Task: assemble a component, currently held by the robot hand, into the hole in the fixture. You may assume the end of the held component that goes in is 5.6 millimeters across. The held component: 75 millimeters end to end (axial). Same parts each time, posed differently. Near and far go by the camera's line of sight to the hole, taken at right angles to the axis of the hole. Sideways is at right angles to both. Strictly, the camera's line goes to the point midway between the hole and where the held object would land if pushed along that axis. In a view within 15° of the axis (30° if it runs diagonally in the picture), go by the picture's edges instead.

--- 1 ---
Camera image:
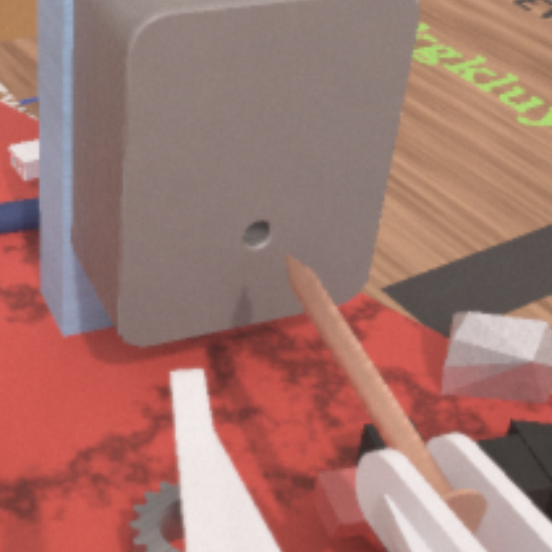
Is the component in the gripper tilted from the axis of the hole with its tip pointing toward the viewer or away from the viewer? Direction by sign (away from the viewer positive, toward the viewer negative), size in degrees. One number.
4

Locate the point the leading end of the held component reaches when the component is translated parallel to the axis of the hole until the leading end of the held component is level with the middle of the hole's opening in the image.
[242, 199]

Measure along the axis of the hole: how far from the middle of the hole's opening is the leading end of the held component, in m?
0.0222 m

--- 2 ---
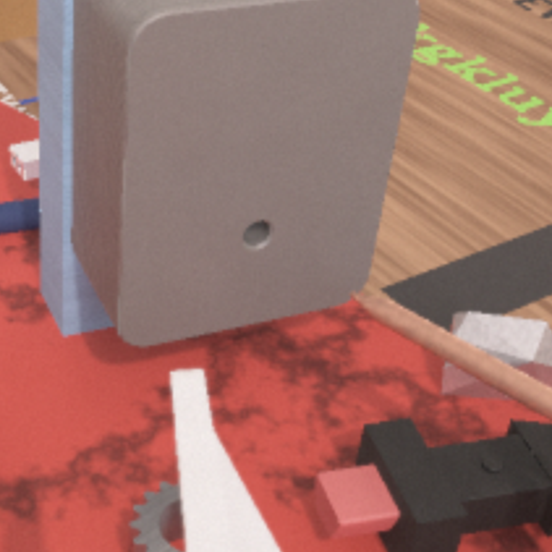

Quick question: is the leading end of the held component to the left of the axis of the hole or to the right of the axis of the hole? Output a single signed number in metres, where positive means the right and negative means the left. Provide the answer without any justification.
0.0081

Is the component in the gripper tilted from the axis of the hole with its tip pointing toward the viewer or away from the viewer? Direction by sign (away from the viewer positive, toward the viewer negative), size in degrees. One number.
-16

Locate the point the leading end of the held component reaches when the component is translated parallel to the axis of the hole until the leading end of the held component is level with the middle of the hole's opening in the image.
[303, 235]

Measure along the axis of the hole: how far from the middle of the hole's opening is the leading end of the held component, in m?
0.0233 m

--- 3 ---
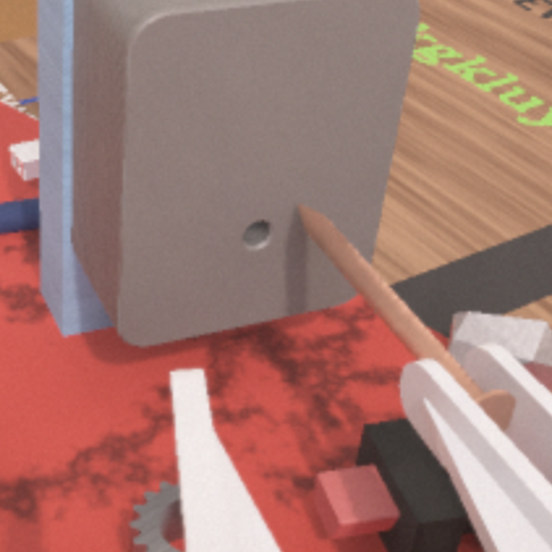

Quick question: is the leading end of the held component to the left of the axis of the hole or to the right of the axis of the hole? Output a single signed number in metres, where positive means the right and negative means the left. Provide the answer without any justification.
0.0116

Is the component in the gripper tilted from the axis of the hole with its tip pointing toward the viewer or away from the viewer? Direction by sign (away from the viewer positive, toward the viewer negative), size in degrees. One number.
1

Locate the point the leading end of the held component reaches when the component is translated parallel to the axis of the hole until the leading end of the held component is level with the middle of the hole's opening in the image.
[296, 201]

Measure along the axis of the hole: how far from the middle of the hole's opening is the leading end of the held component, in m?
0.0014 m

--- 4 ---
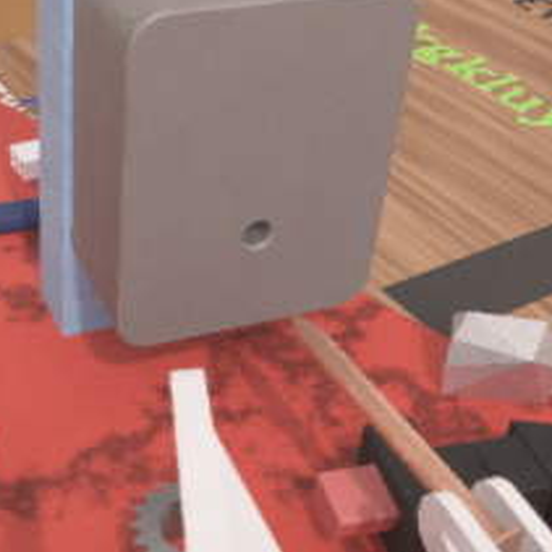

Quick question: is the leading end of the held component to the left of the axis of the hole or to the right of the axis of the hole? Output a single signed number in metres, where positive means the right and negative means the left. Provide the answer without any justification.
-0.0047

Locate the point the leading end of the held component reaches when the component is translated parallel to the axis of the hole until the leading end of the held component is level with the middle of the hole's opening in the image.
[256, 266]

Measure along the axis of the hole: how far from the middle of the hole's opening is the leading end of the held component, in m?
0.0187 m

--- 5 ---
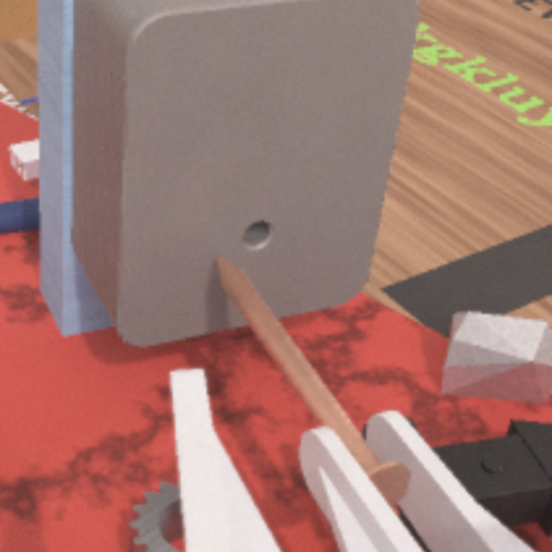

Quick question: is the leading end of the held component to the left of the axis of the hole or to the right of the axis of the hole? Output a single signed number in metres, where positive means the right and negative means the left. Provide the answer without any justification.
-0.0105

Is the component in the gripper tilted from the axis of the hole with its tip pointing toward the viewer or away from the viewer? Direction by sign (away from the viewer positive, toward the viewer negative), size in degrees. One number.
0

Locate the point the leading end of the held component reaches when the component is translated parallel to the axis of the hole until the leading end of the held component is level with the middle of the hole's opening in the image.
[215, 255]

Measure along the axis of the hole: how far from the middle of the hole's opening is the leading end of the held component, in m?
0.0010 m

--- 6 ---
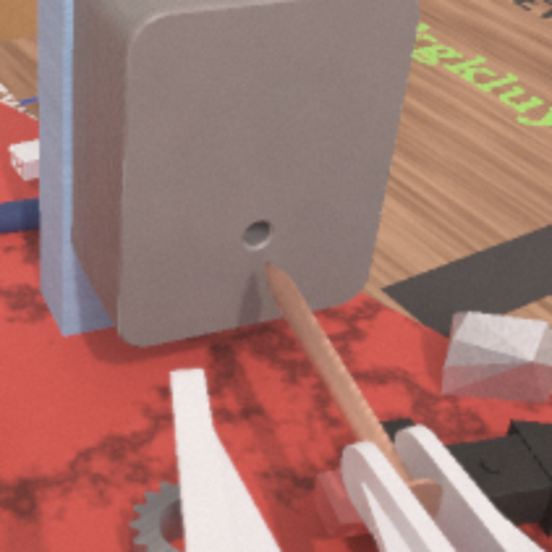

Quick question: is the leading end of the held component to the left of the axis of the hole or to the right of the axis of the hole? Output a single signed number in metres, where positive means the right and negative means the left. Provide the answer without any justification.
-0.0022

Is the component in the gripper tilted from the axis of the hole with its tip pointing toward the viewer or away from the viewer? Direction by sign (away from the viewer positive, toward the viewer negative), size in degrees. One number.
3

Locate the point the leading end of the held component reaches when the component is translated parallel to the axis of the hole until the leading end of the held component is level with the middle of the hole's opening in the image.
[252, 243]

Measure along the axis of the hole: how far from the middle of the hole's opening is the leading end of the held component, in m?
0.0077 m

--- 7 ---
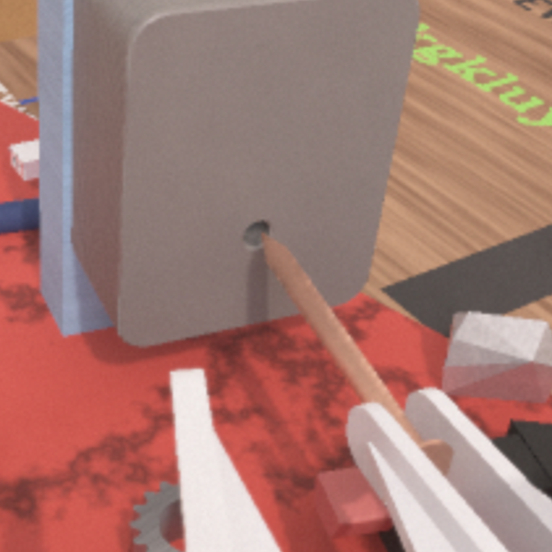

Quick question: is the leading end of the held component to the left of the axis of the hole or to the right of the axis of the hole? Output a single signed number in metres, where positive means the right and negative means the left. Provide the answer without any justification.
0.0009

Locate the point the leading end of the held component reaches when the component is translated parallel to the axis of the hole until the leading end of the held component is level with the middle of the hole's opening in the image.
[258, 229]

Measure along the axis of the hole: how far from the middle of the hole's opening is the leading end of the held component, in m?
0.0021 m
